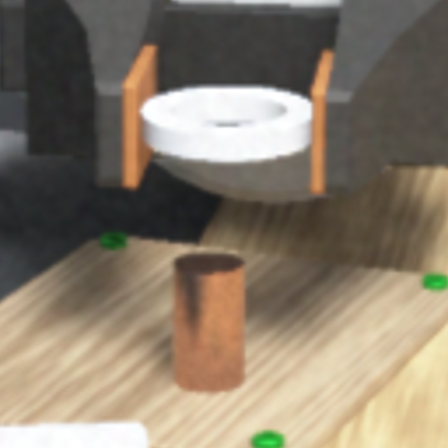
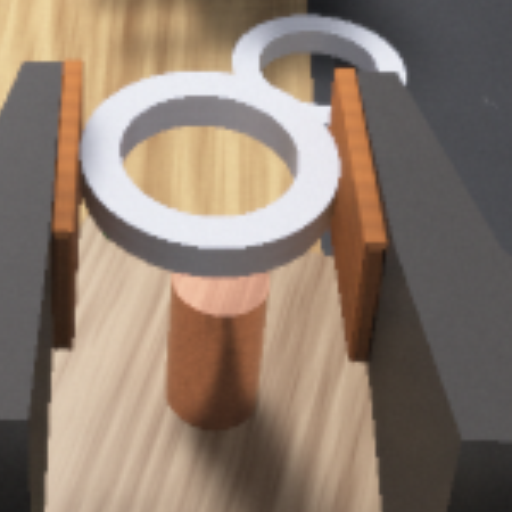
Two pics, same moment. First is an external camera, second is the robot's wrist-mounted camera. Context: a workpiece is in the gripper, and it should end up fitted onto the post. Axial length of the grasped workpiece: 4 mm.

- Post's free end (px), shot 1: (208, 262)
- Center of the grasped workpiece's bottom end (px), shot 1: (228, 137)
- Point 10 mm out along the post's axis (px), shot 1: (208, 201)
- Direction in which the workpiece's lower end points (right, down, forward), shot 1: [-0.02, 0.95, 0.30]
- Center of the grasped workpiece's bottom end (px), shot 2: (206, 184)
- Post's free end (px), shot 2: (220, 278)
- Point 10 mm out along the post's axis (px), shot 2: (225, 214)
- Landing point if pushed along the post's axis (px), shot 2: (197, 309)
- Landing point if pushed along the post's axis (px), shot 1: (229, 253)
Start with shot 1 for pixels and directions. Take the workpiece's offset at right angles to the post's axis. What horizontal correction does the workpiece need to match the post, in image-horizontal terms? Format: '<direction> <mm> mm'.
left 3.3 mm
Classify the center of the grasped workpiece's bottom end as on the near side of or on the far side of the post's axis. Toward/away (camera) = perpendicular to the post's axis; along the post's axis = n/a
Far side
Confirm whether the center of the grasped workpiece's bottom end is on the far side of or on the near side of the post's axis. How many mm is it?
Far side, 4.6 mm
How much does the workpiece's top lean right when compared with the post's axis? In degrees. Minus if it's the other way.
0.0
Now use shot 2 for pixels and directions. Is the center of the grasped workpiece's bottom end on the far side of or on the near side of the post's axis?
Near side
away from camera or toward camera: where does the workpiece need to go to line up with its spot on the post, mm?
away from camera, 5.2 mm
